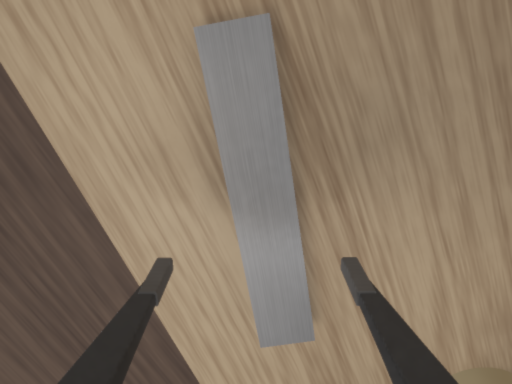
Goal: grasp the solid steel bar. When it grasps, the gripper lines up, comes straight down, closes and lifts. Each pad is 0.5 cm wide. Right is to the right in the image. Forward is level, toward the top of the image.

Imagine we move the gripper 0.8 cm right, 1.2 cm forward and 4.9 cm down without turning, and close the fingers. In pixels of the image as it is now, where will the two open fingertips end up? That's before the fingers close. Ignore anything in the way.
[202, 206] and [336, 205]

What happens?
It's held firmly, and lifts cleanly.
